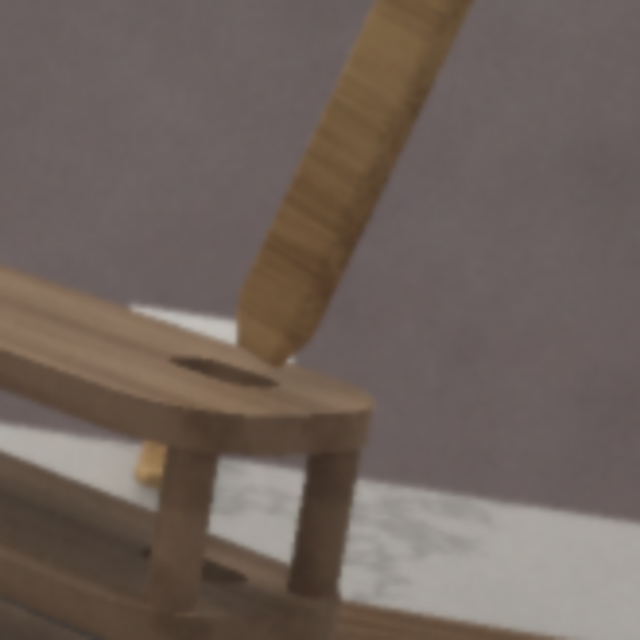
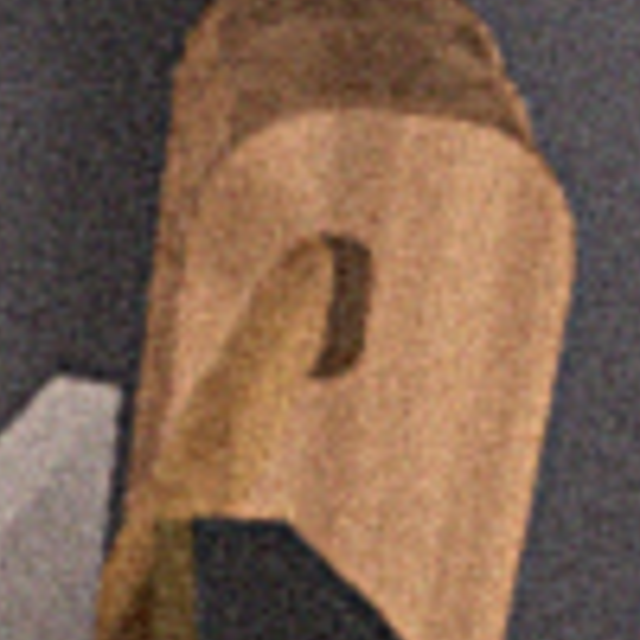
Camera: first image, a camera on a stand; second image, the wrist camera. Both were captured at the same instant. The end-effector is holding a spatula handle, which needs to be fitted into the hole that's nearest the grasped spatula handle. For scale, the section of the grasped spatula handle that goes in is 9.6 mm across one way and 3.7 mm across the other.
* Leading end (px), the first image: (257, 355)
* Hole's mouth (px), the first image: (223, 371)
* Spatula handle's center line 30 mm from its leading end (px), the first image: (394, 63)
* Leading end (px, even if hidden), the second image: (309, 288)
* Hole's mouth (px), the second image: (327, 307)
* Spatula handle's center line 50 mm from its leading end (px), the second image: (211, 461)
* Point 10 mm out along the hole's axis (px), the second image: (337, 363)
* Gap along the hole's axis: 0.0022 m
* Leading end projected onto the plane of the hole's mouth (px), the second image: (307, 277)
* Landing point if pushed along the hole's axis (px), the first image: (254, 377)
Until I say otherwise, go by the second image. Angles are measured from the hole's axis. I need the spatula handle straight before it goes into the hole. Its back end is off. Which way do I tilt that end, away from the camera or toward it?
Away from the camera.
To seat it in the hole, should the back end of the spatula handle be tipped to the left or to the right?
right
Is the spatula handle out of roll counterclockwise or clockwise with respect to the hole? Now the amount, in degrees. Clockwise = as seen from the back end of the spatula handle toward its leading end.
Counterclockwise, 1°
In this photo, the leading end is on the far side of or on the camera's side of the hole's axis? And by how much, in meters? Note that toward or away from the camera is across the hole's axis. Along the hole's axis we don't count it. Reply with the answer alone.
Camera's side, 0.0028 m
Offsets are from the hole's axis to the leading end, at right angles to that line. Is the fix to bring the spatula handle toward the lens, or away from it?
Away from the lens, 2.8 mm.
